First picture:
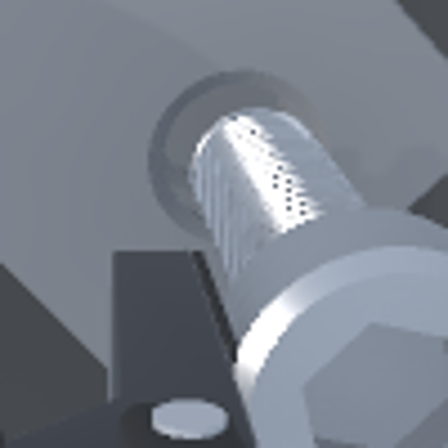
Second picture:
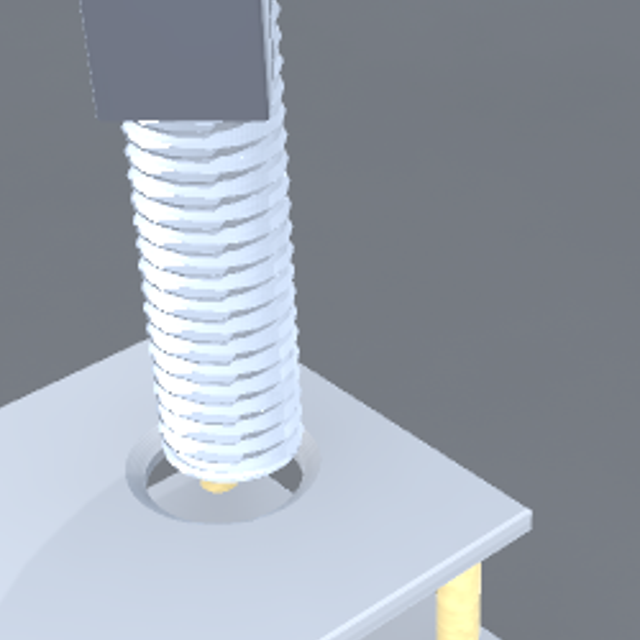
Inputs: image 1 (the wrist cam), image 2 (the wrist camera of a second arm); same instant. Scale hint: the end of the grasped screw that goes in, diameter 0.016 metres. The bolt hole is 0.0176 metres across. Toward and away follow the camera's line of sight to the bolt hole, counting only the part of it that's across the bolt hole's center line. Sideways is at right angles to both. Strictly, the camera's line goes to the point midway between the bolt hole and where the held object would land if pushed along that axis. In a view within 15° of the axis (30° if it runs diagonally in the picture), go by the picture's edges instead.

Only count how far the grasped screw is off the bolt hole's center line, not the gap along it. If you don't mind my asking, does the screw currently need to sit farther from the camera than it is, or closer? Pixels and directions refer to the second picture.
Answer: closer
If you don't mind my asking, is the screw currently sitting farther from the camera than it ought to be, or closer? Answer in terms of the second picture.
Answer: farther
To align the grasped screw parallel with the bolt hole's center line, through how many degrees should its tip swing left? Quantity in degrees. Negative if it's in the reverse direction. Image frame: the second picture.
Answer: 0.0
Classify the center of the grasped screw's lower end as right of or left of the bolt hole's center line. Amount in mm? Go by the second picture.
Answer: 1 mm right
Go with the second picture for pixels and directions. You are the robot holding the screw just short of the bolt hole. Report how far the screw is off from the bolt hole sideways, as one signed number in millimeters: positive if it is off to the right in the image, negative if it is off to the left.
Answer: +1 mm
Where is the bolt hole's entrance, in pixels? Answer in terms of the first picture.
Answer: (239, 159)
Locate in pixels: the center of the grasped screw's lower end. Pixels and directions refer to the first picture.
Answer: (256, 170)
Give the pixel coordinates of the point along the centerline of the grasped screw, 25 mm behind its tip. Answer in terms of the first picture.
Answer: (292, 234)
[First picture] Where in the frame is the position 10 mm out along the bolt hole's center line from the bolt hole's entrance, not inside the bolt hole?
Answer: (251, 182)
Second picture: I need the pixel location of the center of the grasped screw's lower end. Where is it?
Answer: (232, 442)
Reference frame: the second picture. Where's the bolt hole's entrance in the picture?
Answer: (223, 462)
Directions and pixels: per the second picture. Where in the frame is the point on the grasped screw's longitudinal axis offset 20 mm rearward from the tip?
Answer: (218, 288)
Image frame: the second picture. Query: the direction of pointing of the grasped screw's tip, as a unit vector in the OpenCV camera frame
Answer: [-0.01, 0.77, 0.64]
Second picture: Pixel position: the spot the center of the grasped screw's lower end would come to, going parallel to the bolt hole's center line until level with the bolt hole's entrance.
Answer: (233, 452)
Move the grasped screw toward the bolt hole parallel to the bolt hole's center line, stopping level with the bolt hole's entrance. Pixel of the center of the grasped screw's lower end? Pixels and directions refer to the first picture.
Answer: (254, 167)
